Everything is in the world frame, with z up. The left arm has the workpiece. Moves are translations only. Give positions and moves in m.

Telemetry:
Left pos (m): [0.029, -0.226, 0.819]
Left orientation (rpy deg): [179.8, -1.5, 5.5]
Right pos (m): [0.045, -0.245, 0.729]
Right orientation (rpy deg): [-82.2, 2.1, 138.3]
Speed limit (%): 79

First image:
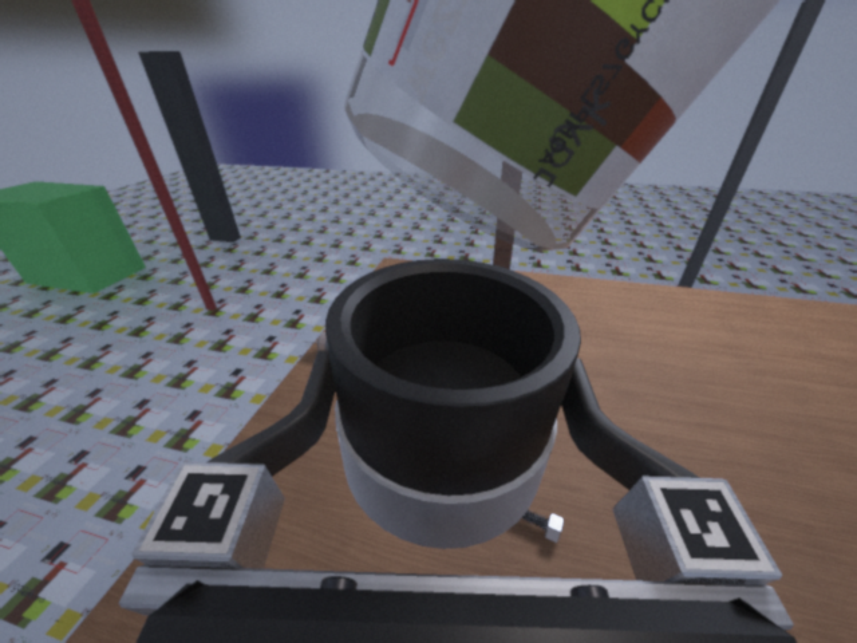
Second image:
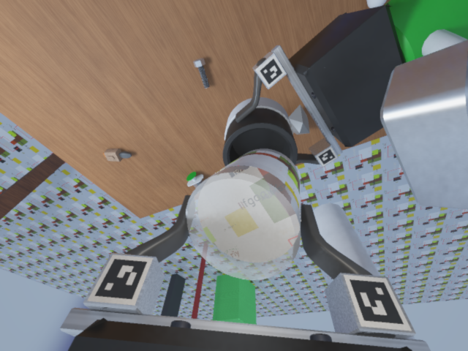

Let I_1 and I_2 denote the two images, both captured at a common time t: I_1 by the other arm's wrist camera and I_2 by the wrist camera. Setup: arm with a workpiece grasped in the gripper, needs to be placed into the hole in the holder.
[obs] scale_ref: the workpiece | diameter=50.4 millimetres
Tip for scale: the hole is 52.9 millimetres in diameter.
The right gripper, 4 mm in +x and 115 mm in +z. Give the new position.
[0.049, -0.245, 0.844]
